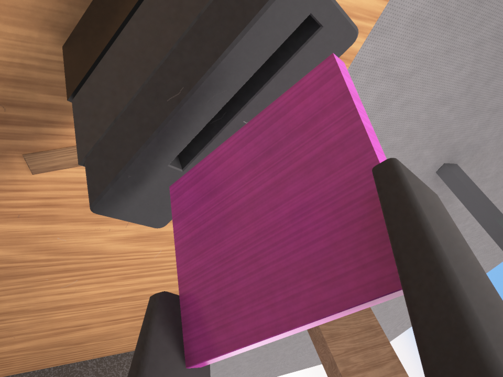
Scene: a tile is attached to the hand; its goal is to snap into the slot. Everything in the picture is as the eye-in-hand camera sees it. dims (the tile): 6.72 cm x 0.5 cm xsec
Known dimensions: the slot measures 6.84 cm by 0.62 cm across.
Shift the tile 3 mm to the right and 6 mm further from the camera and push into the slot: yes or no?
No. Swing the tile's back end 11° to the right and 5° nearer to the camera, pivoting on its leading end. Twist it 4° clockwise, as seen from its back end. Then make that move, and push it straight in.
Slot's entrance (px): (238, 102)
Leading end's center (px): (243, 133)
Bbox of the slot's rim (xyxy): [169, 15, 321, 170]
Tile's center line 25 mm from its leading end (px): (260, 208)
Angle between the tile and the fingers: 12°
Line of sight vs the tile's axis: 52°
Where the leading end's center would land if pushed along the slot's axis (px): (224, 93)
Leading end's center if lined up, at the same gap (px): (259, 141)
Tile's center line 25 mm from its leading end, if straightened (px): (275, 198)
